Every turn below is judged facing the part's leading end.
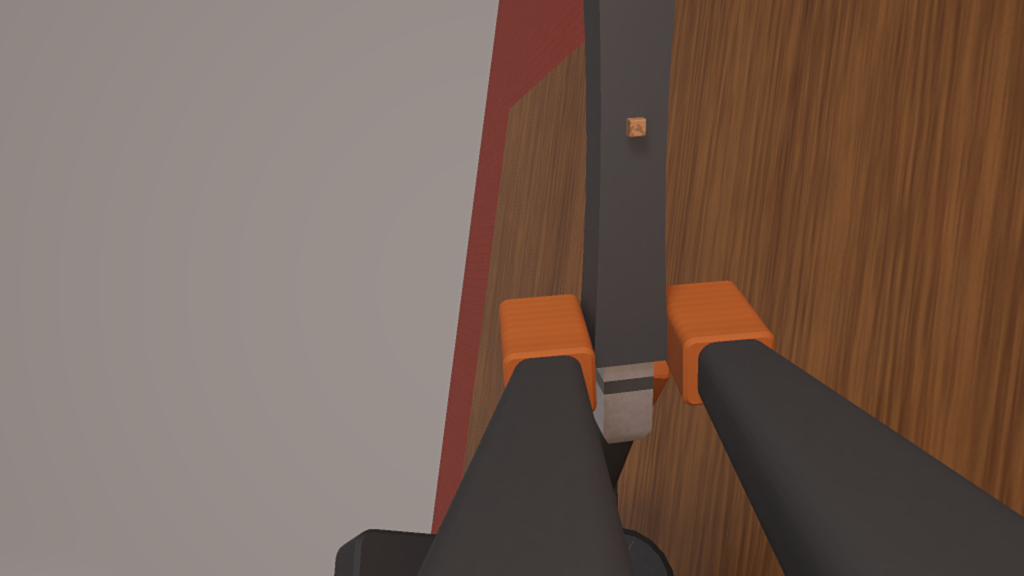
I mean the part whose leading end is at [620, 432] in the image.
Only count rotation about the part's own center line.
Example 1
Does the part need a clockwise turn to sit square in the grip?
no
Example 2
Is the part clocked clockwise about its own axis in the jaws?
yes
